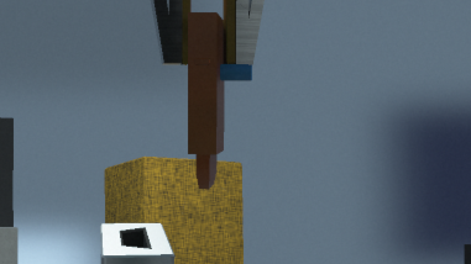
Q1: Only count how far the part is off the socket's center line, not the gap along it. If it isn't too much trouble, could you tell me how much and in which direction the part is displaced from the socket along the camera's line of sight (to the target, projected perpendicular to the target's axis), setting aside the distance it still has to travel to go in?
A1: 10.2 mm away from the camera

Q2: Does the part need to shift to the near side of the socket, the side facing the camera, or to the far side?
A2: near

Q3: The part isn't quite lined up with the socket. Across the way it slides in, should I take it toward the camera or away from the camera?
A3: toward

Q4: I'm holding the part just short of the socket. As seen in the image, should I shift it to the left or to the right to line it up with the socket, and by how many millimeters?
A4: To the left, 15.2 mm

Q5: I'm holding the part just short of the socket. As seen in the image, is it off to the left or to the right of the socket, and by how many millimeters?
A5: To the right, 15.2 mm

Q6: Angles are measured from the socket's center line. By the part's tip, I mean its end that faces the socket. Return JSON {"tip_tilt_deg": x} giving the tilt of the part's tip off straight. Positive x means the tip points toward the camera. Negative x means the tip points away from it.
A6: {"tip_tilt_deg": 4}
